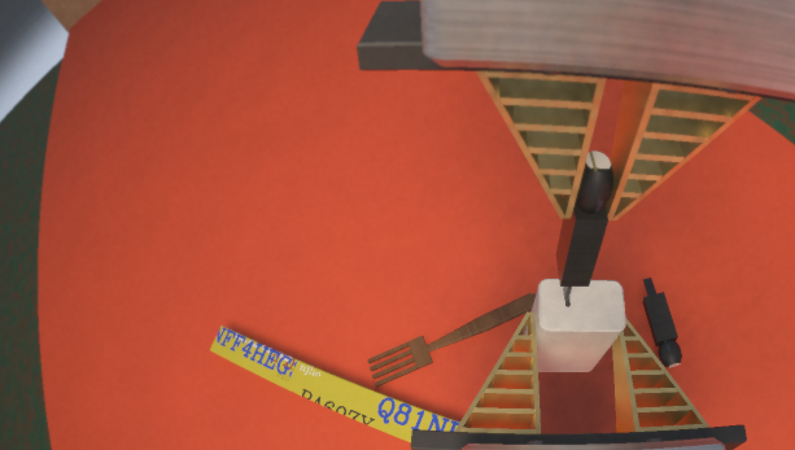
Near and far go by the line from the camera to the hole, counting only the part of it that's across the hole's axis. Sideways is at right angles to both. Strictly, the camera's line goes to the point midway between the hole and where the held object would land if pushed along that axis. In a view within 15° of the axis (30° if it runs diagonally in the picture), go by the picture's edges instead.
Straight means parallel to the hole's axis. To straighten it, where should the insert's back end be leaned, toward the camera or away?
It should be leaned toward the camera.
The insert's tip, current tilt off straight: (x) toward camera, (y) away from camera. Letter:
x
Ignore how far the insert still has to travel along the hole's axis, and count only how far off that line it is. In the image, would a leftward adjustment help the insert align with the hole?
No
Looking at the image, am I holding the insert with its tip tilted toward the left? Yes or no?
No
